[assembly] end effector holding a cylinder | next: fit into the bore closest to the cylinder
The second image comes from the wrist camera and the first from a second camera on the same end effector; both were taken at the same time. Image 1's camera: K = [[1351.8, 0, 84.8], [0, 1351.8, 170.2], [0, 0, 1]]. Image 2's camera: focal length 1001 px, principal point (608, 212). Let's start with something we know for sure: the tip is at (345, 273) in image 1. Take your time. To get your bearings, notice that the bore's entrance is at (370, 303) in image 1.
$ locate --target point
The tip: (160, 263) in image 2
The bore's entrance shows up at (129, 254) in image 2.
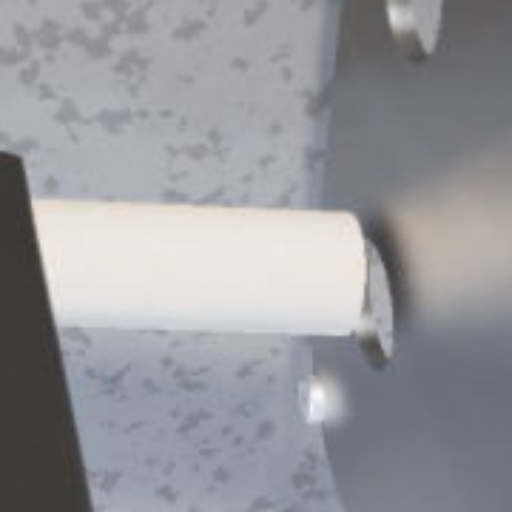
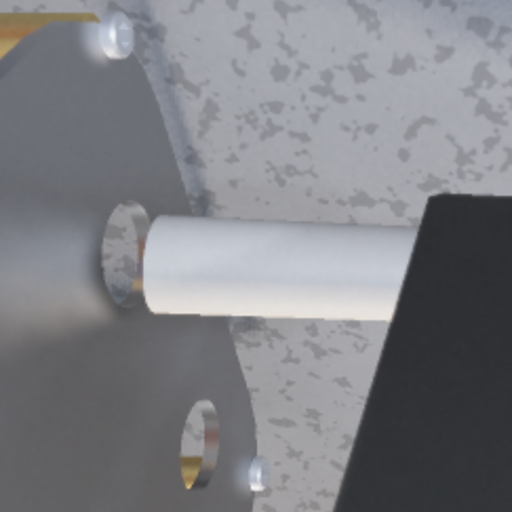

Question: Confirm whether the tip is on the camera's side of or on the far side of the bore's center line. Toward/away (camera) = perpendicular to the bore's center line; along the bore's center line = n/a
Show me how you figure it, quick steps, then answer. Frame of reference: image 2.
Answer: Image 2: tip at (160, 263), bore at (129, 254)
Image 1: tip at (345, 273), bore at (370, 303)
Let g be the gap along the axis, d the offset away from image 2's camera, and s the offset downward in image 2
s ≈ 1.1 mm
In image 2 it looks 3.2 mm out along the axis: 0.9 g + 0.44 d = 3.2
In image 1 it looks -3.0 mm across the axis (down is positive): -0.98 d - 0.19 s = -3.0
Solving: g = 2.2 mm, d = 2.8 mm
Final answer: Far side

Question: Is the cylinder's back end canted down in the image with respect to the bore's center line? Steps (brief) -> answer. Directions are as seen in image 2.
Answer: Tip at (160, 263)
20 mm back along its center line: (333, 270)
If it were straight, that would be at (328, 263)
The difference has a component of 7.3 px down in the image
At about 8.4 px/mm, that's 7.3 / 8.4 = 0.9 mm
Its back end leans asin(0.9 / 20) = 3° that way, so its tip points up in the image
Final answer: Yes

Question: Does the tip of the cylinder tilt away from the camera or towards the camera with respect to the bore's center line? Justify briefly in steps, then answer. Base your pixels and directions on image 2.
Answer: Tip at (160, 263)
20 mm back along its center line: (333, 270)
If it were straight, that would be at (328, 263)
The difference has a component of 6.2 px away from the camera
At about 2.43 px/mm, that's 6.2 / 2.43 = 2.6 mm
Its back end leans asin(2.6 / 20) = 7° that way, so its tip points towards the camera
Final answer: Towards
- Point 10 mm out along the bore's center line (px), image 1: (266, 314)
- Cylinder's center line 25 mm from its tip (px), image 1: (81, 263)
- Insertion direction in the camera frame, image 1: [0.99, -0.09, 0.11]
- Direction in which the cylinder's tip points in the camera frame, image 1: [0.99, 0.05, 0.11]
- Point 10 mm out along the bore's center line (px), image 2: (216, 253)
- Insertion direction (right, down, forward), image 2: [-1.00, 0.00, 0.01]
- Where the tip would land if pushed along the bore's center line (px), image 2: (141, 263)
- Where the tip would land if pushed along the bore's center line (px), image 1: (367, 271)
